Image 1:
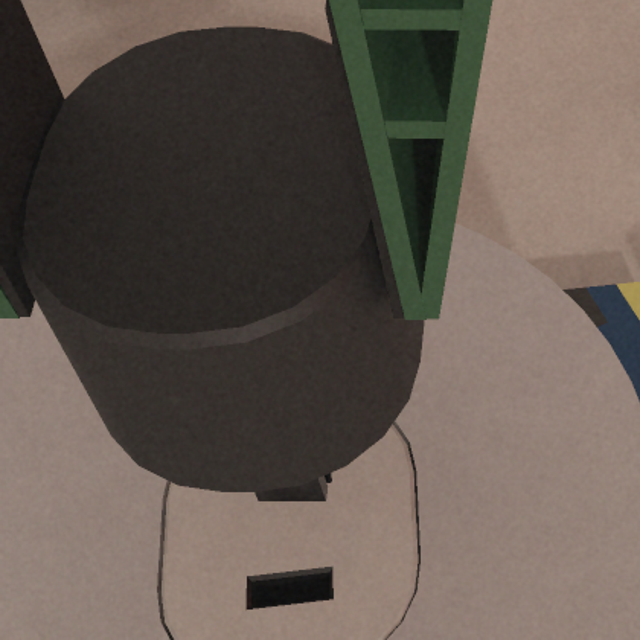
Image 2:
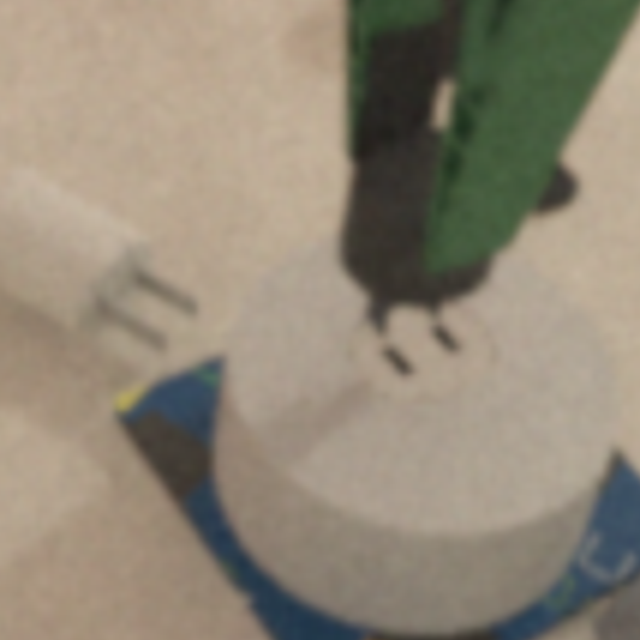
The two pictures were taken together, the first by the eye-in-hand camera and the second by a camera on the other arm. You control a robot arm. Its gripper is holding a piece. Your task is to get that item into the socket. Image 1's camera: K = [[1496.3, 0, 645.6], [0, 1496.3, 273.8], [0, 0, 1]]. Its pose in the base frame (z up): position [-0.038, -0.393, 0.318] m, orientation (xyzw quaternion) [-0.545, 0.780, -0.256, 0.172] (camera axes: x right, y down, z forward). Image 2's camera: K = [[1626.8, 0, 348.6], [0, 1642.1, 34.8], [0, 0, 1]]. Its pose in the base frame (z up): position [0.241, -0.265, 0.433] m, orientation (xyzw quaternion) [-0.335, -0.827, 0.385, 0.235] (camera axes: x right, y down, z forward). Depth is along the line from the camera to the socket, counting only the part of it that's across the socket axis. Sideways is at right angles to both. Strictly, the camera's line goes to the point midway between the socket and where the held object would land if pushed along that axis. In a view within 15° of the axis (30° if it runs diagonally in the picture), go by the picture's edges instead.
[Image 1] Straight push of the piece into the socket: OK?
No. Turn the piece 8° counterclockwise, as seen from its back end. Move the piece 4.2 mm left and 3.9 mm towards the camera. Then push it straight in.
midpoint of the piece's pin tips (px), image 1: [302, 436]
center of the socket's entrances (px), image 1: [290, 528]
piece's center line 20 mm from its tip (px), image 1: [262, 320]
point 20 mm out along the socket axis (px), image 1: [249, 426]
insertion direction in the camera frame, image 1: [-0.01, 0.59, 0.81]
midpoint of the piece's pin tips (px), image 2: [401, 319]
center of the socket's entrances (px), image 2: [422, 349]
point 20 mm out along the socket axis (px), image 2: [437, 281]
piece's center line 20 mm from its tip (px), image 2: [416, 248]
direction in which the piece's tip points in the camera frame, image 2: [-0.13, 0.79, 0.59]
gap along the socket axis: 8.9 mm
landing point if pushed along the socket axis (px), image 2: [395, 349]
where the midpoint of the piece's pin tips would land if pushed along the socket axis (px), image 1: [318, 480]
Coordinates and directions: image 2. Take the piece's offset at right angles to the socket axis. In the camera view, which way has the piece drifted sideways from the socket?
To the left
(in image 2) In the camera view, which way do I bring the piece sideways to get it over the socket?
To the right
